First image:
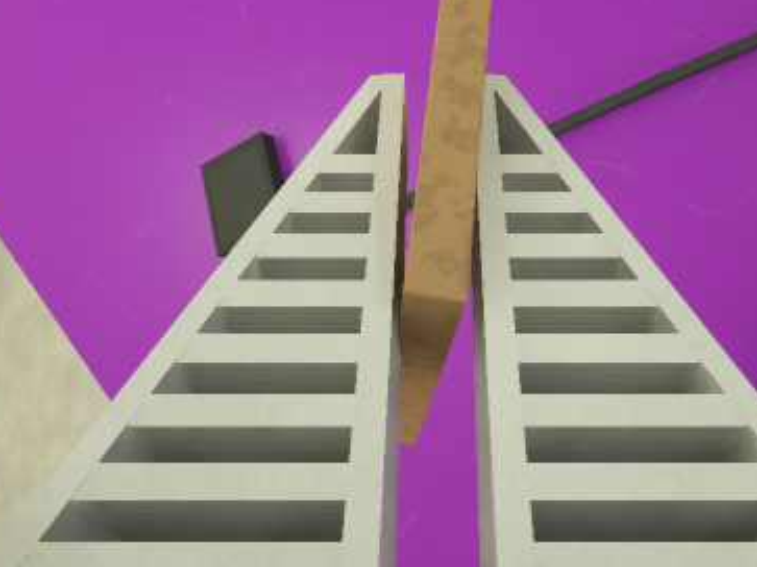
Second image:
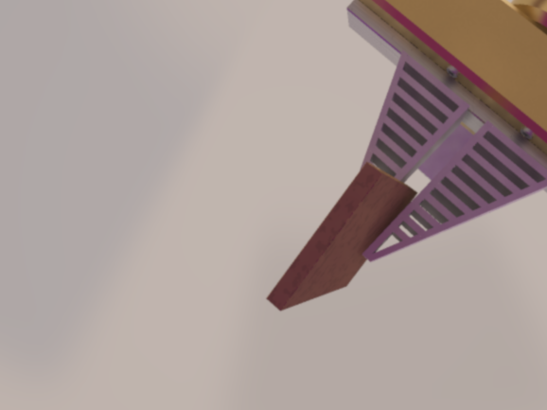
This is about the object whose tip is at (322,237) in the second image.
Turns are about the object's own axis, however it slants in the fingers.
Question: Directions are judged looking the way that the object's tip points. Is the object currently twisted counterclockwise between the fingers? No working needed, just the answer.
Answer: no

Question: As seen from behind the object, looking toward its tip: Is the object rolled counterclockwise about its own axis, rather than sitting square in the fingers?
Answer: no

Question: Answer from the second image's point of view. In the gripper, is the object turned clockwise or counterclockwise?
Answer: counterclockwise
